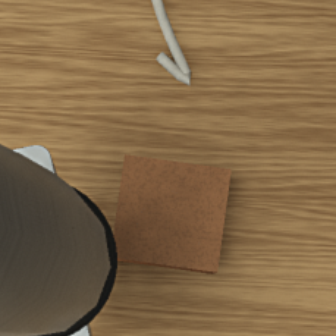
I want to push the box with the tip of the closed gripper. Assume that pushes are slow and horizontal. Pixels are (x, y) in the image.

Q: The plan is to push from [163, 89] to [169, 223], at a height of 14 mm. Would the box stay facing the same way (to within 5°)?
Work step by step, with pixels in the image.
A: In the image, it goes mostly down.
The center of mass is at [169, 215].
The push's line passes through the center of mass.
Pushing down, through the center of mass, slides it with almost no turn.
Answer: Yes.
